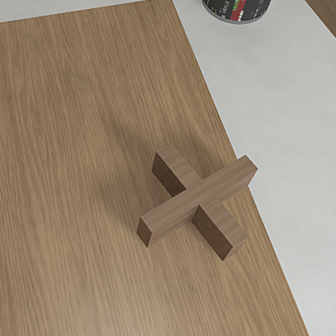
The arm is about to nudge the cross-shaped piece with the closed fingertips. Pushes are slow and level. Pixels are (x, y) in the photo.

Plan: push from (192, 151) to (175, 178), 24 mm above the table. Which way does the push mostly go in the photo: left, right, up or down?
down

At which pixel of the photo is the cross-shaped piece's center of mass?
(196, 201)

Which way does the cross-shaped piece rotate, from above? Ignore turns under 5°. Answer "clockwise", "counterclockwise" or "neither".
counterclockwise
